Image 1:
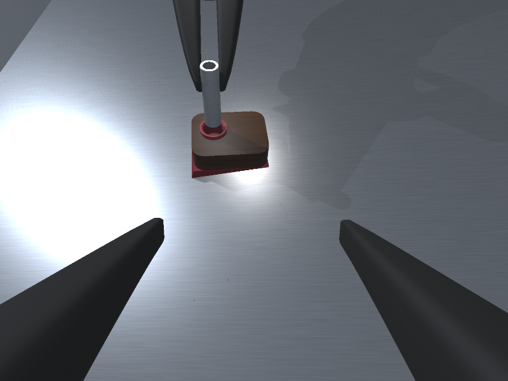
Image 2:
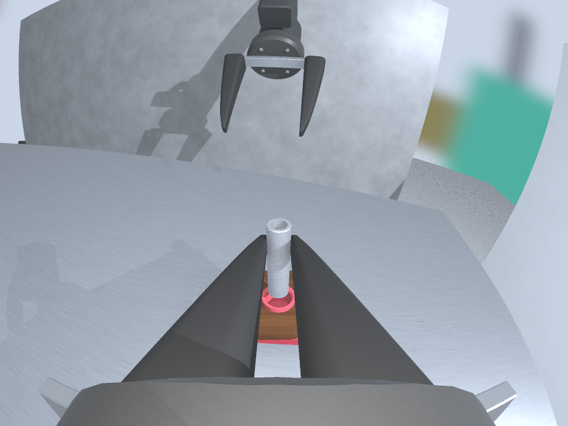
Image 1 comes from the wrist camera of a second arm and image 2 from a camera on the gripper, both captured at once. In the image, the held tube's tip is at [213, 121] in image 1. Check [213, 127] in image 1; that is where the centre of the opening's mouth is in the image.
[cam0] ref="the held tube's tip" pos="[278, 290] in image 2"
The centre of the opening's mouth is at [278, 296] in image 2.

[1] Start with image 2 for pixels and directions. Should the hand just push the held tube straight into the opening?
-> Yes. It's lined up and straight, so guide it straight in.
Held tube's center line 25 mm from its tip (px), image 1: [211, 98]
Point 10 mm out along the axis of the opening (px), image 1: [212, 118]
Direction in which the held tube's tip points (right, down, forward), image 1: [-0.04, 0.58, 0.81]
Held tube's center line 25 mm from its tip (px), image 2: [278, 264]
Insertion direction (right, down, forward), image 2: [-0.01, 0.85, 0.53]
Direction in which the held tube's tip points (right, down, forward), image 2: [-0.01, 0.85, 0.53]
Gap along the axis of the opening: 6 mm
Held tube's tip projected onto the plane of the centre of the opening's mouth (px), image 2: [278, 296]
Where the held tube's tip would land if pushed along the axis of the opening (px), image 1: [213, 127]

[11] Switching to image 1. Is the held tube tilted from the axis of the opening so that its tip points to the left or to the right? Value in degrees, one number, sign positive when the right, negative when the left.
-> 0
